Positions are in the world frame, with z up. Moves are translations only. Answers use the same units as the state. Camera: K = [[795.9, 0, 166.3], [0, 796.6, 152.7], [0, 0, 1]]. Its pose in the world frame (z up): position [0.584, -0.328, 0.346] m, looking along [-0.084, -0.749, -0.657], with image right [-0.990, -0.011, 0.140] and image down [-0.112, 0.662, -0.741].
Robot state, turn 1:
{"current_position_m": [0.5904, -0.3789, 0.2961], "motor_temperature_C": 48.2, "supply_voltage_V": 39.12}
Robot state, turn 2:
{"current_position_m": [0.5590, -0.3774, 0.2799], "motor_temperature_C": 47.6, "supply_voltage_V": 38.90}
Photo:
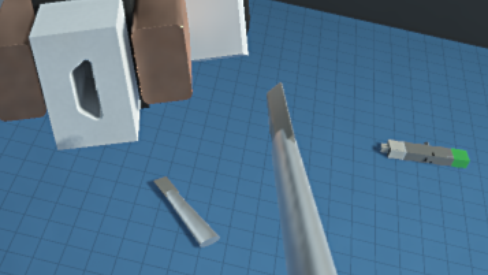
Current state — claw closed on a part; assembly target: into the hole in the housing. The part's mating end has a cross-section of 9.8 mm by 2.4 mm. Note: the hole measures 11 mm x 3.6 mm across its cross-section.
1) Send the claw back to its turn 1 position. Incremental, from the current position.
[0.0314, -0.0015, 0.0162]
